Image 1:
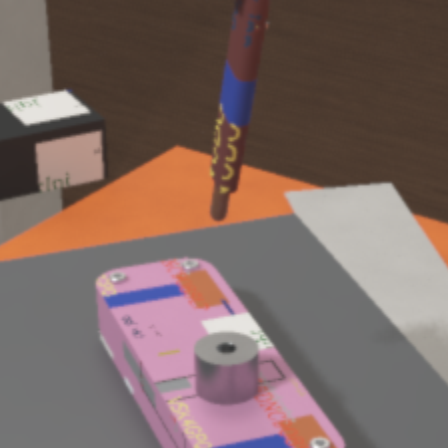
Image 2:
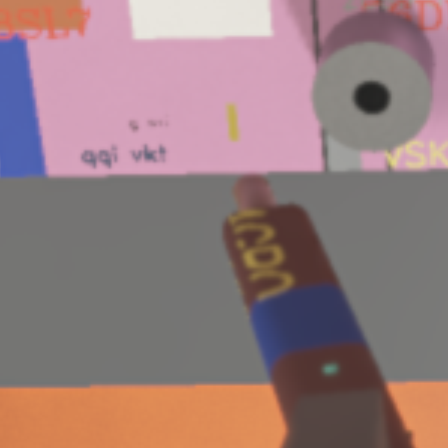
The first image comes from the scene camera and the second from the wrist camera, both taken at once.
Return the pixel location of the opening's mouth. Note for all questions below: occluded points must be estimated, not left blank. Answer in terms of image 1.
[226, 347]

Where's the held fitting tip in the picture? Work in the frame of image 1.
[217, 217]

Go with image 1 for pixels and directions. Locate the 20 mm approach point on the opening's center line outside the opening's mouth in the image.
[226, 260]

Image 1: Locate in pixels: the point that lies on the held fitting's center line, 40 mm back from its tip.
[245, 47]

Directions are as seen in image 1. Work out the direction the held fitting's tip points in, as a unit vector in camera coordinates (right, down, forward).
[-0.14, 0.60, 0.79]

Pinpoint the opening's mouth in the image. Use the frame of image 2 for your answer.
[371, 98]

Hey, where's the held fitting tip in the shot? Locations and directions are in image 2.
[249, 185]

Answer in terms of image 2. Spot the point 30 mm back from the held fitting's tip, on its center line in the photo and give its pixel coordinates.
[308, 335]

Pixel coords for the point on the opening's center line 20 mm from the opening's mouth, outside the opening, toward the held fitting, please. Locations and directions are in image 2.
[358, 180]

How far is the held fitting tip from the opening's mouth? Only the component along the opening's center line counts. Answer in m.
0.0244 m

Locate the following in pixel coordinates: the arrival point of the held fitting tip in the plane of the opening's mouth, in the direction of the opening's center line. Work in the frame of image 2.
[278, 84]

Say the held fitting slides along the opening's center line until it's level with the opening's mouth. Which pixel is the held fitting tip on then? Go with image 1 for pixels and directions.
[218, 322]

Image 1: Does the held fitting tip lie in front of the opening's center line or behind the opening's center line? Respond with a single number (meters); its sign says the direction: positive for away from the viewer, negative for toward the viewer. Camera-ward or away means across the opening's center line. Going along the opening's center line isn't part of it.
0.0102

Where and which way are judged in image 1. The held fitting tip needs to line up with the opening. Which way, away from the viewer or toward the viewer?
toward

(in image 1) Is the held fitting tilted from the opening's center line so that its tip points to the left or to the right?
left

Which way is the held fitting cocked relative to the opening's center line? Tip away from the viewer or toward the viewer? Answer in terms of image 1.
away

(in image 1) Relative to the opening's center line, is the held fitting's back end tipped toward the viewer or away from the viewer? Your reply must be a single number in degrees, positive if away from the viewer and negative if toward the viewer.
-15

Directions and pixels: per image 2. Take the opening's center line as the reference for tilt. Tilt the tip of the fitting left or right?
Right

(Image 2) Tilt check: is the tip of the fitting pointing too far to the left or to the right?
left
